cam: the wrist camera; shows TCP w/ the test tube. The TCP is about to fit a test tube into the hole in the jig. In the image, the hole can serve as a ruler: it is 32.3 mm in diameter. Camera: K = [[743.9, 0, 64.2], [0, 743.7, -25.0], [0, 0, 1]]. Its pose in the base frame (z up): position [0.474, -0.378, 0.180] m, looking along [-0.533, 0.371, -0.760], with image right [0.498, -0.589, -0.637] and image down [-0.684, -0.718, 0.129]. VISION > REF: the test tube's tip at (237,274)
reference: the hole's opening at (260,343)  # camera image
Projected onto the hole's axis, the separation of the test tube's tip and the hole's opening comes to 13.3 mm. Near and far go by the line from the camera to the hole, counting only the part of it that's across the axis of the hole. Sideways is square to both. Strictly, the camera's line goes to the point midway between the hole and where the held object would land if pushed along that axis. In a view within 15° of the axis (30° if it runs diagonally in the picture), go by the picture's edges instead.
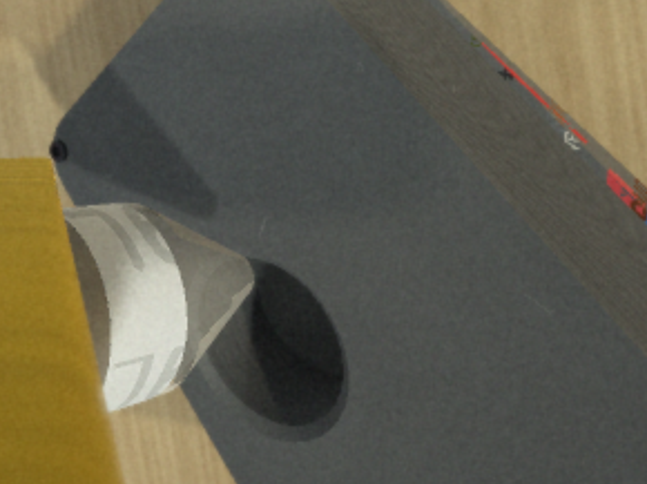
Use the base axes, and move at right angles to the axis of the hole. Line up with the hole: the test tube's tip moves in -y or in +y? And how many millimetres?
-y, 11.5 mm
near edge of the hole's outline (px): (316,309)

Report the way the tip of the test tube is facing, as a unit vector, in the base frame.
[-0.01, -0.32, -0.95]
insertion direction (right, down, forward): [0.71, -0.03, 0.71]

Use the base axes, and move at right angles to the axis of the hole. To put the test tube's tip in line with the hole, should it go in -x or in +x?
-x
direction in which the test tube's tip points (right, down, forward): [0.79, 0.11, 0.61]

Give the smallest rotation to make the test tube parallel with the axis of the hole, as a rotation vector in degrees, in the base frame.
[11, 0, 0]

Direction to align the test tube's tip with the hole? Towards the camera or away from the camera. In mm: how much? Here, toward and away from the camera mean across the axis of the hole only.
away, 15.6 mm

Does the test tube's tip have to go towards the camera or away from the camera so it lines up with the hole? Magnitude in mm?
away, 15.6 mm
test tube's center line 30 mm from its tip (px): (115,299)

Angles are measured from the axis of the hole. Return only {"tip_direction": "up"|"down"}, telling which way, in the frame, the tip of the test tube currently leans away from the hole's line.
{"tip_direction": "down"}

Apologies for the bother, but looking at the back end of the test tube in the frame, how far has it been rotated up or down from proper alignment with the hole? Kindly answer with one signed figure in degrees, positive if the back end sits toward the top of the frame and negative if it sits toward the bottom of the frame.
+11.2°
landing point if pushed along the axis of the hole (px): (274,252)
